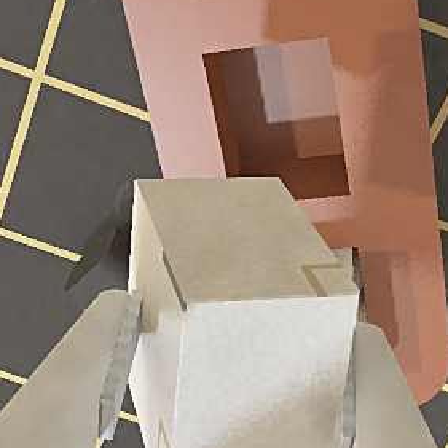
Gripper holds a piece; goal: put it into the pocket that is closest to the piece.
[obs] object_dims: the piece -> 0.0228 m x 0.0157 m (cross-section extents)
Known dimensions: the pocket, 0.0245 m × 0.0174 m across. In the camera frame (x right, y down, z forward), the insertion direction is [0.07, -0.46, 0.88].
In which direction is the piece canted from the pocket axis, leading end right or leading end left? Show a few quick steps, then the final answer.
Leading end at x=199, y=271
20 mm back along its center line: x=245, y=374
If it were straight, that would be at x=172, y=391
The difference has a component of 68.9 px right
At about 10.71 px/mm, that's 68.9 / 10.71 = 6.4 mm
Its tail end leans asin(6.4 / 20) = 19° that way, so its leading end points left
=> left
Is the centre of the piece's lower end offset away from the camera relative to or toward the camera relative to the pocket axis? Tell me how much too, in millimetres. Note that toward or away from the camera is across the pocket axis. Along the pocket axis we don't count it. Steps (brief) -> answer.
Leading end at x=199, y=271, pocket at x=278, y=126
Gap along the axis ≈ 35.4 mm
Pushed straight in, it lands at x=229, y=131
Its miss has a component of 13.1 px away from the camera
Scale that way ≈ 6.34 px/mm
Offset = 13.1 / 6.34 = 2.1 mm
=> 2.1 mm away
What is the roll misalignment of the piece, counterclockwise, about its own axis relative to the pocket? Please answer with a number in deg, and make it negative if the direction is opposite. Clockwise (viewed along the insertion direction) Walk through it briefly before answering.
Across its leading end, its midline runs from x=128, y=274 to x=266, y=268
Matched to the pocket, that would run from x=130, y=291 to x=265, y=251
So it's rolled about 16° clockwise
=> -16
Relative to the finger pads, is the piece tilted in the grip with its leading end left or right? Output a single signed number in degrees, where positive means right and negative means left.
-19
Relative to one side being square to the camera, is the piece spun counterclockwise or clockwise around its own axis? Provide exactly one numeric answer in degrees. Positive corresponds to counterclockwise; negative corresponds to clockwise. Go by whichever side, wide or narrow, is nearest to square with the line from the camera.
-26
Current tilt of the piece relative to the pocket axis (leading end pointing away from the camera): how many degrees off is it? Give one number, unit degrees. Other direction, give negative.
7
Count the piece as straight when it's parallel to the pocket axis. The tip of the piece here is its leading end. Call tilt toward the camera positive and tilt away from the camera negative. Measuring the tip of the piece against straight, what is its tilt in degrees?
-7°
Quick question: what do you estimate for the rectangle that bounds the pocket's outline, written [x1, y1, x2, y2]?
[201, 37, 350, 207]
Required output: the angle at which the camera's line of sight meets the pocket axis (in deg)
26
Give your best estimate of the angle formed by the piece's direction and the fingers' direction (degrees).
20
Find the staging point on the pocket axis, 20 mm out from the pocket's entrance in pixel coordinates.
x=269, y=196
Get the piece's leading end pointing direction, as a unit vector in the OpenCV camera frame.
[-0.27, -0.38, 0.89]
